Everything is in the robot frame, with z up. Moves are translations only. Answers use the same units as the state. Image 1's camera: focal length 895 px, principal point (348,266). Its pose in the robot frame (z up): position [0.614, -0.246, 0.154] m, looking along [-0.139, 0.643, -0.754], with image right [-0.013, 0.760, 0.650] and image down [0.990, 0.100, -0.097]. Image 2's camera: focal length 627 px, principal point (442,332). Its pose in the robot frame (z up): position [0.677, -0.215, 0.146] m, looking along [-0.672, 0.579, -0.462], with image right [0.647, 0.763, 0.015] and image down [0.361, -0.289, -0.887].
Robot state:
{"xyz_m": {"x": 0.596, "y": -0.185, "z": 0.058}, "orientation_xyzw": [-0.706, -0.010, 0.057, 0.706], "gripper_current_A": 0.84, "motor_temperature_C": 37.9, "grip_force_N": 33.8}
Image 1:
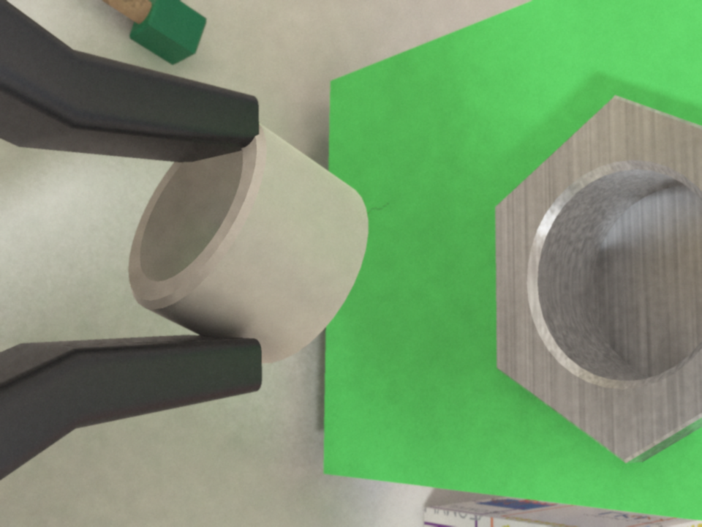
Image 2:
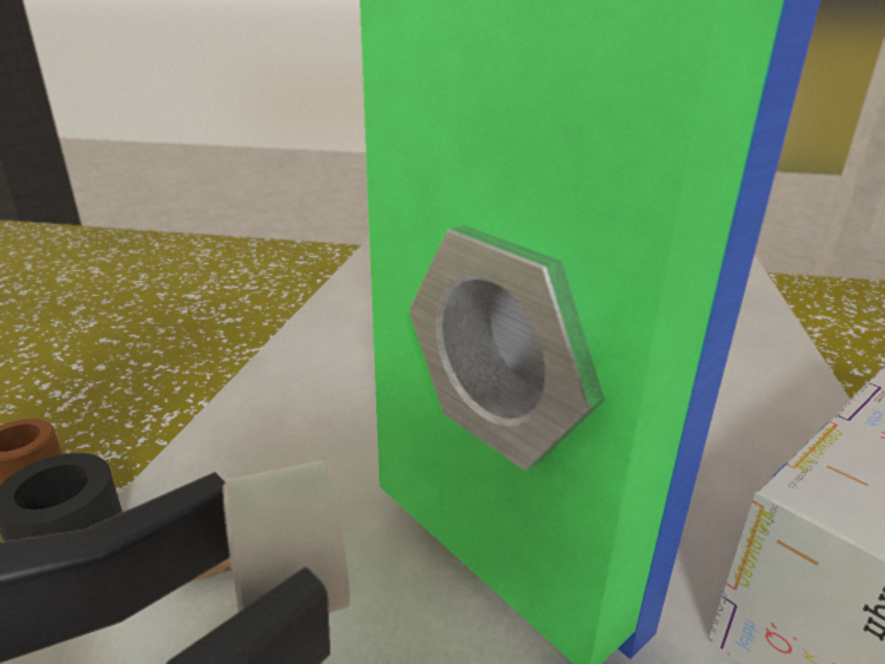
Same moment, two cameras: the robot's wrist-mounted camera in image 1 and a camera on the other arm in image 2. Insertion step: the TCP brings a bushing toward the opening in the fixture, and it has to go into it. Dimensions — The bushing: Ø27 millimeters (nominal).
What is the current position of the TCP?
{"x": 0.596, "y": -0.185, "z": 0.058}
